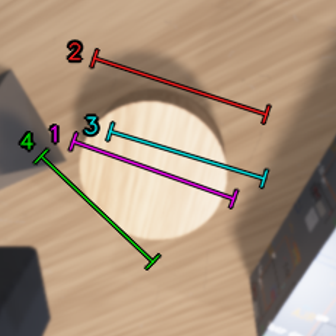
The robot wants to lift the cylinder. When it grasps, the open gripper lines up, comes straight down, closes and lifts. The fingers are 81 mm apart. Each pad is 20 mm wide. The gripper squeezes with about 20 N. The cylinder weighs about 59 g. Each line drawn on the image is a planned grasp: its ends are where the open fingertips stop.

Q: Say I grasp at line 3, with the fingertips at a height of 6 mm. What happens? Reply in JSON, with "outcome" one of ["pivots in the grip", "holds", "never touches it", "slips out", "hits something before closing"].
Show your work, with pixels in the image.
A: Open fingertips: [110, 131] and [264, 178]
Way in: a finger hits the cylinder at [96, 165].
Answer: {"outcome": "hits something before closing"}
